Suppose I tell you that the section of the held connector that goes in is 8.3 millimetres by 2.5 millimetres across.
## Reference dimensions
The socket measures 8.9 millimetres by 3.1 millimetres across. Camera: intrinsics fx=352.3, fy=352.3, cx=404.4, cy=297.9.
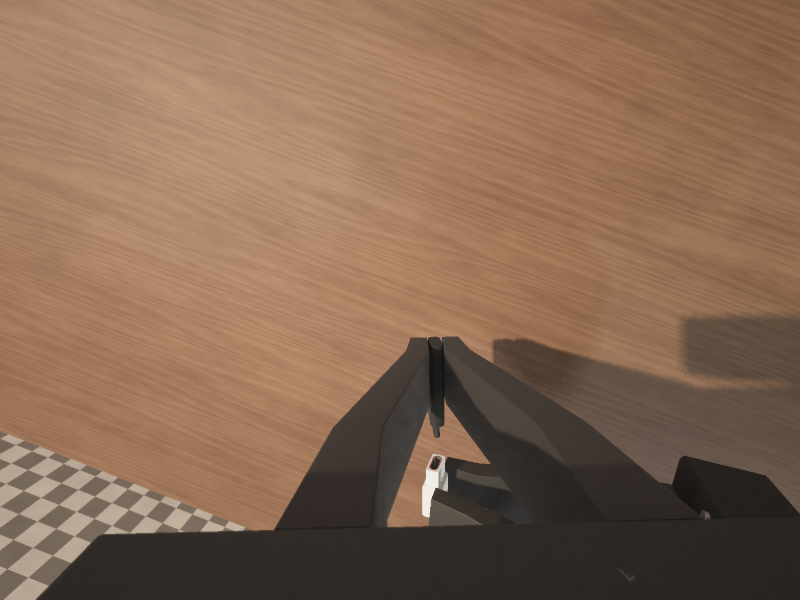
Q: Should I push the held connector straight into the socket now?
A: Not yet. Turn the held connector 23° clockwise, as seen from its tail end. Then guide it straight in.

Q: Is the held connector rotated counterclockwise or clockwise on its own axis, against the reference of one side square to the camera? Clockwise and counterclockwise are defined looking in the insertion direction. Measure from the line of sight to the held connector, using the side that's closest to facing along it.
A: Counterclockwise

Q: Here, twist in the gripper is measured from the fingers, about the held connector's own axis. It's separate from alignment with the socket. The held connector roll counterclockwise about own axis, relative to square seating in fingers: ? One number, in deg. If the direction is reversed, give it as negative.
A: +2
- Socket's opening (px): (435, 462)
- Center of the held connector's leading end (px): (436, 432)
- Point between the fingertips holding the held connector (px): (434, 362)
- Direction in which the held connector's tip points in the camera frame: [0.03, 0.98, 0.21]
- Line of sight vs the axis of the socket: 53°
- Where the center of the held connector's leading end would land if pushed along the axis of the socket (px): (435, 462)
